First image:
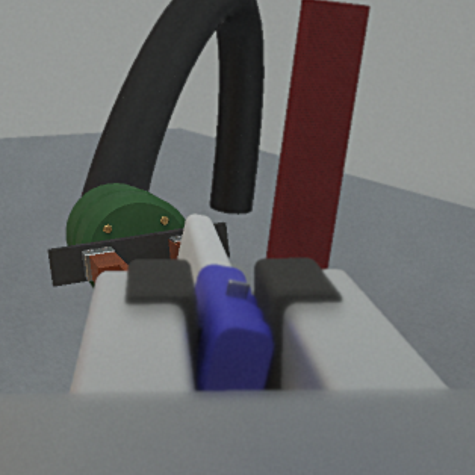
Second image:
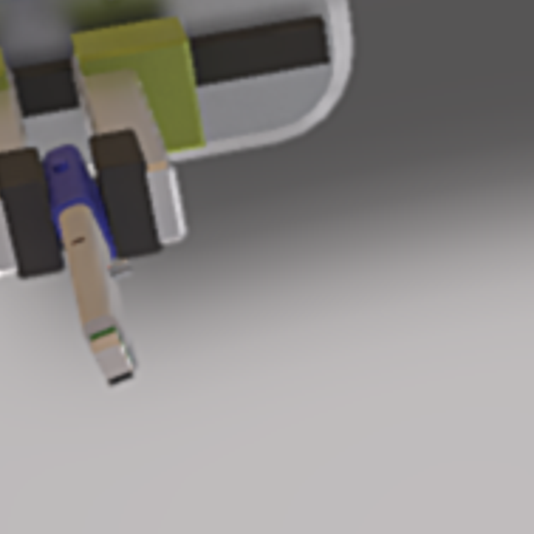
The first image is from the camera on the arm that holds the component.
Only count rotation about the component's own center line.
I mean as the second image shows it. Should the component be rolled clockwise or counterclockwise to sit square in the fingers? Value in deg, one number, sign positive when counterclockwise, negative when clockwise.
-12.0
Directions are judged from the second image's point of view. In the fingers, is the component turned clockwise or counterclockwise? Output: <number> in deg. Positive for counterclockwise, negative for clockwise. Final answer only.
12.0
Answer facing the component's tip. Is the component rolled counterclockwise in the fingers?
yes
